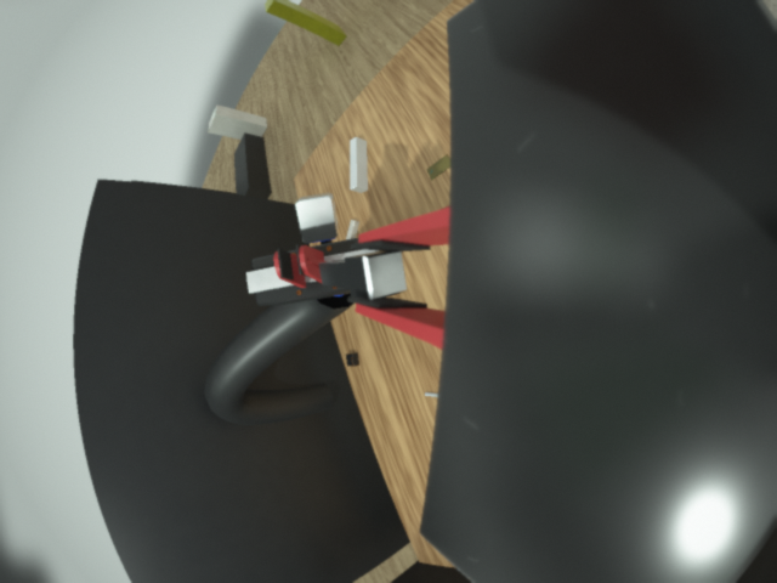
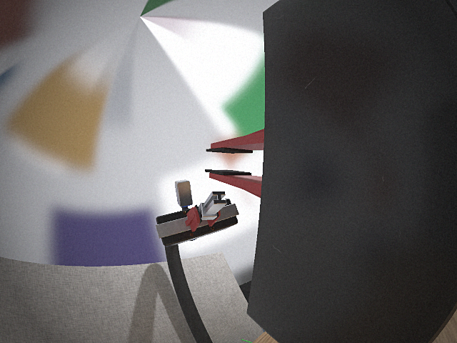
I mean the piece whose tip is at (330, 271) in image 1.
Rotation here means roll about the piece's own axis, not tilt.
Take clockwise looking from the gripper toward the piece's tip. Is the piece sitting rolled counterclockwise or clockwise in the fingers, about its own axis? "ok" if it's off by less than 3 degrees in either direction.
Counterclockwise
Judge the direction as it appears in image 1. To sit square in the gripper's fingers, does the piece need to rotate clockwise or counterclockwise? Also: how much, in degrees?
Clockwise, 14 degrees
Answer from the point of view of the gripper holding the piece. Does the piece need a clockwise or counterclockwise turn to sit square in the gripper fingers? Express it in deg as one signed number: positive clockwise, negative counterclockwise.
14
